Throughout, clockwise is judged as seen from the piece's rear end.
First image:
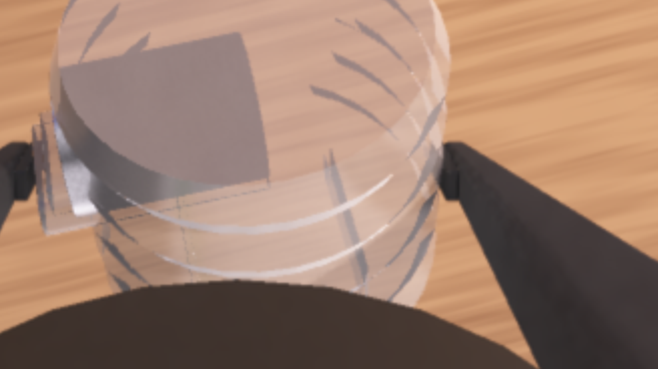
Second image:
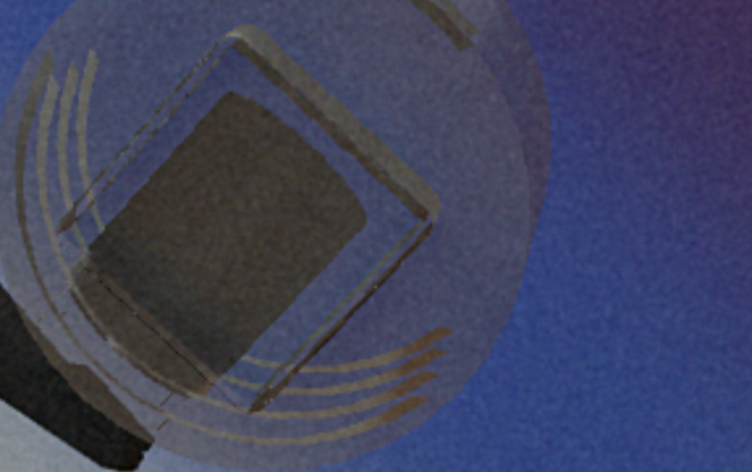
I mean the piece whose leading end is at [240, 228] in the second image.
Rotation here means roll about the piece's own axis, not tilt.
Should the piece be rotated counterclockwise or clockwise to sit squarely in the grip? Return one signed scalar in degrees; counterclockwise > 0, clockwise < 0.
-11.0
